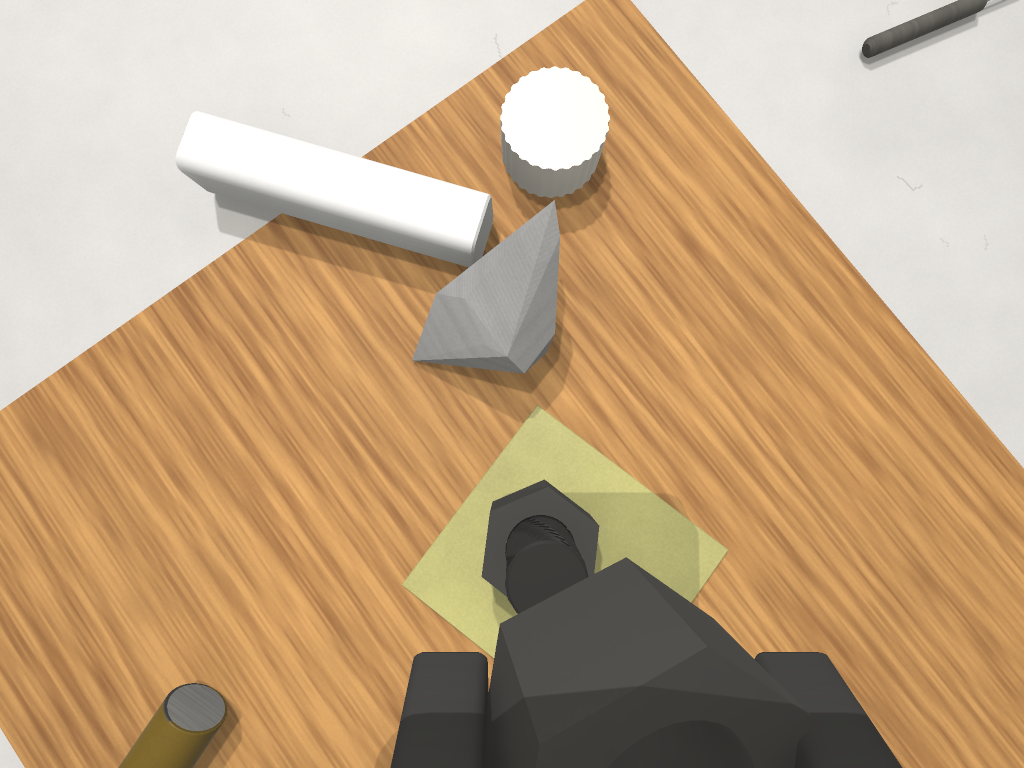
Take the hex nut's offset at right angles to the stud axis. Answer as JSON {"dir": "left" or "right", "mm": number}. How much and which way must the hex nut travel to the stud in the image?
{"dir": "left", "mm": 4.5}

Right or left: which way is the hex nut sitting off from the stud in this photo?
right

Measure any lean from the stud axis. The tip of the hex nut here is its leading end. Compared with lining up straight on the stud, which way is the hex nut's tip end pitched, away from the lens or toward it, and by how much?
Toward the lens, 18°

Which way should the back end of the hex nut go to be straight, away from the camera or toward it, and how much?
Toward the camera, 18 degrees.

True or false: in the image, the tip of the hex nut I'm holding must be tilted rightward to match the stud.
True

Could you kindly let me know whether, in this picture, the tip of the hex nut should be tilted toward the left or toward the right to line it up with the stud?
The tip should be tilted toward the right.
